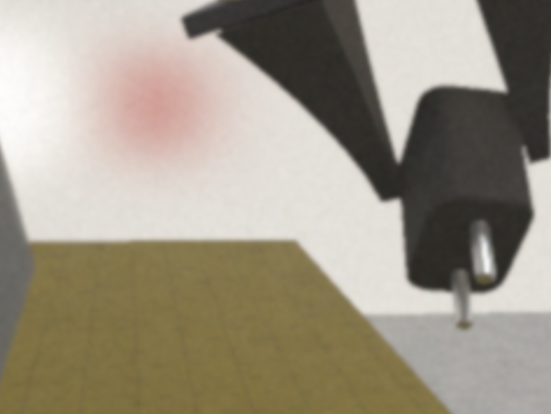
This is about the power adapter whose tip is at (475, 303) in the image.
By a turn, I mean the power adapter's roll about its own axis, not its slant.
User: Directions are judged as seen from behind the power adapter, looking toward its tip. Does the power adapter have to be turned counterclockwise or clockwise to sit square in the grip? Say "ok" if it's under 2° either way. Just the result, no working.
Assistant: clockwise
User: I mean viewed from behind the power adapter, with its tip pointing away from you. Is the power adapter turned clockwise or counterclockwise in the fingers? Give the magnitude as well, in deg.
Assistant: 31° counterclockwise
